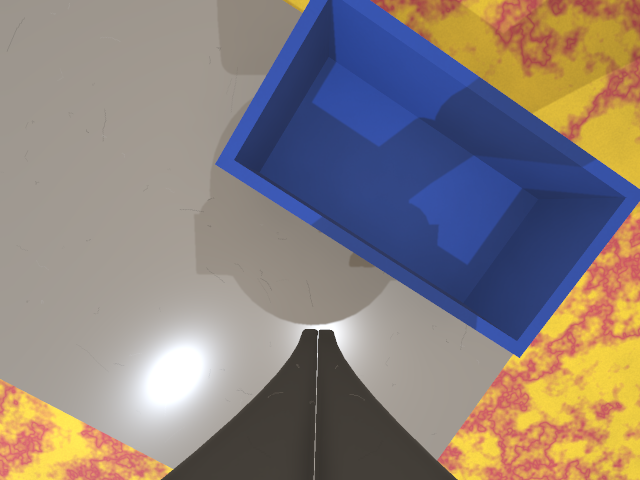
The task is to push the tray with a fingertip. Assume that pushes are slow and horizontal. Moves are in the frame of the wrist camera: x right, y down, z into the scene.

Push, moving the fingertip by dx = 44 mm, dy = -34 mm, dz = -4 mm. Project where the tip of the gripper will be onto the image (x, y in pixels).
[453, 233]

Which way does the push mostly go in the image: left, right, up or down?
right

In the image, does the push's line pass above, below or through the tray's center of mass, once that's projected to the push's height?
Below it

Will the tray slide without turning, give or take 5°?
No

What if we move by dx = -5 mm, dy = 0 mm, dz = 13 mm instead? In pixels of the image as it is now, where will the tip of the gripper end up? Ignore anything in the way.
[305, 322]

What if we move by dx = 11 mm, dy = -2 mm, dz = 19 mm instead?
[344, 314]
